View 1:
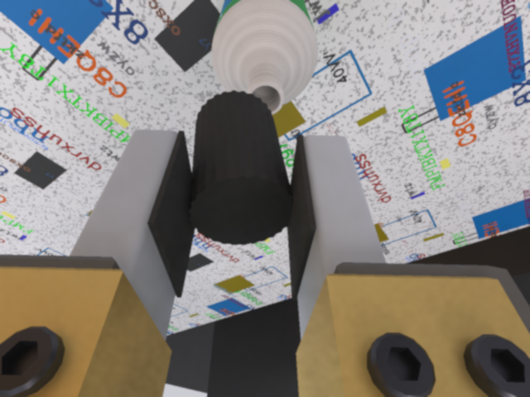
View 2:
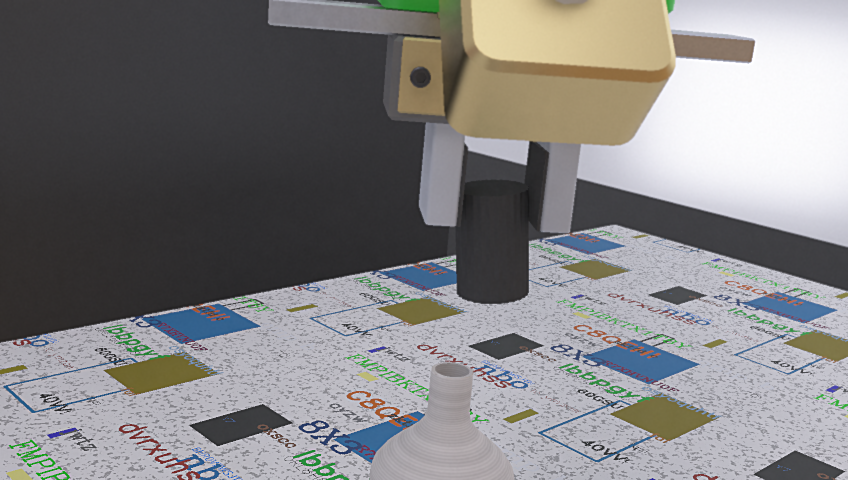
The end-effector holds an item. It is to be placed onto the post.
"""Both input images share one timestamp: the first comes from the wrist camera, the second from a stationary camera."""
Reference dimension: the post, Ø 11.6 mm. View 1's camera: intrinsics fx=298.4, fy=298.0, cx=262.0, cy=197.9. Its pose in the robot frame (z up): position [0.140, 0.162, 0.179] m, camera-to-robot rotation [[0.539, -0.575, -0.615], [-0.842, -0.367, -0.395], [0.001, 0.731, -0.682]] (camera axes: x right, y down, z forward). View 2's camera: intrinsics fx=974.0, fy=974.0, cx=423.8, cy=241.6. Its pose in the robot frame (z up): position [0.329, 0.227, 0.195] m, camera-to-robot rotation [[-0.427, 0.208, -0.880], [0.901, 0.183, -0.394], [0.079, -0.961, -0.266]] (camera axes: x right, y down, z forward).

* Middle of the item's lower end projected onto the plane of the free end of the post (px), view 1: (240, 79)
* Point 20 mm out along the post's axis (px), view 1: (266, 137)
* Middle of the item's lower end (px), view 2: (492, 292)
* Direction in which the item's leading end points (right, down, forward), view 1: [-0.11, -0.73, 0.68]
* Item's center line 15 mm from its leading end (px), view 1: (238, 168)
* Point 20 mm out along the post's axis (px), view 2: (458, 300)
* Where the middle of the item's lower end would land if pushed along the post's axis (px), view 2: (483, 380)

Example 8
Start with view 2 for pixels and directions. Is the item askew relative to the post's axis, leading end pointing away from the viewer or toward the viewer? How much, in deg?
1.3° away
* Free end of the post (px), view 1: (265, 100)

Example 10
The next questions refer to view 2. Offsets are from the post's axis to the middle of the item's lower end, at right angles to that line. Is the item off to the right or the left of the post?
It's off to the right.
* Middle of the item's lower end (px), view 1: (235, 127)
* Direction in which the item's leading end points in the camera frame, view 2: [0.03, 0.96, 0.28]
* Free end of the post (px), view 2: (452, 370)

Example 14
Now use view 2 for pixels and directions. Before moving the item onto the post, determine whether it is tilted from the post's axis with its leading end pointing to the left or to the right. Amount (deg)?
6.1° right

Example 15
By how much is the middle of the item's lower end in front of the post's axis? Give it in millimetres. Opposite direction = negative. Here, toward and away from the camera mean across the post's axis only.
4.9

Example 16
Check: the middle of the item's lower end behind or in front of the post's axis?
In front

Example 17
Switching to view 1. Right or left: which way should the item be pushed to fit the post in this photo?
It should be pushed to the right.

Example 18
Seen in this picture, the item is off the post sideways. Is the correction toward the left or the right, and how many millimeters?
Toward the right, 7.9 mm
